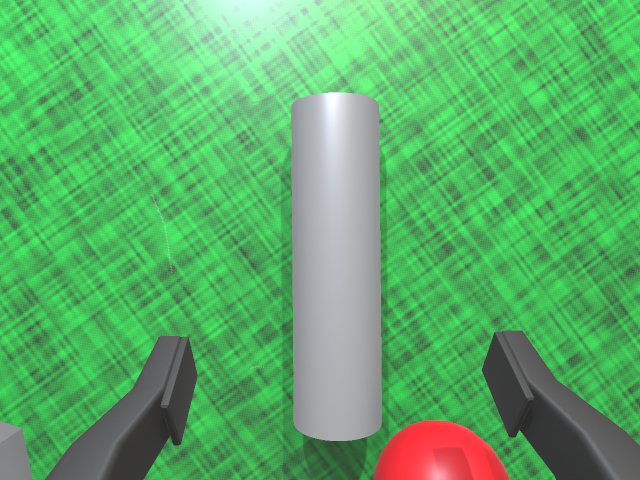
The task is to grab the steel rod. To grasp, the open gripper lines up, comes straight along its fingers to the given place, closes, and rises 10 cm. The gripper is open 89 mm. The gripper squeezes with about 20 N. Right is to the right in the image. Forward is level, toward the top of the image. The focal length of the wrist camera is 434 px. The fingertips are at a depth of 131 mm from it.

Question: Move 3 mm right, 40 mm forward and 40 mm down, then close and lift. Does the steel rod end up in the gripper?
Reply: No.

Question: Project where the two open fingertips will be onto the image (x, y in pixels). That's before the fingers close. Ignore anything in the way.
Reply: [227, 226] and [451, 224]

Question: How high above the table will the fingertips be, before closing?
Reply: 32 mm

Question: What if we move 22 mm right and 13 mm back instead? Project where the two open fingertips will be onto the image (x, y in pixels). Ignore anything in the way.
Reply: [266, 398] and [557, 392]

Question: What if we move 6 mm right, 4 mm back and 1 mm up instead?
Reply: [211, 369] and [507, 364]
